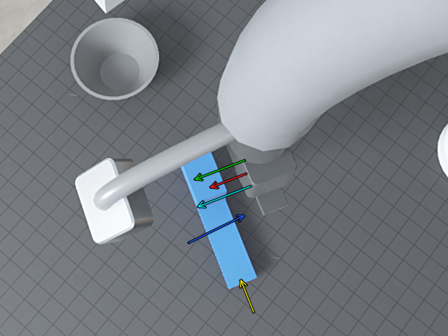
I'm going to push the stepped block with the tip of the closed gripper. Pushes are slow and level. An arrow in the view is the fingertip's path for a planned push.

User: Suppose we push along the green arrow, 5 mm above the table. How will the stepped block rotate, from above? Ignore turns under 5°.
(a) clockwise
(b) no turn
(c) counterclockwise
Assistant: c

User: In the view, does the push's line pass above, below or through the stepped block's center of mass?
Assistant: Above it

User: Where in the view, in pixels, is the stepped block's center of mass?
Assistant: (208, 194)
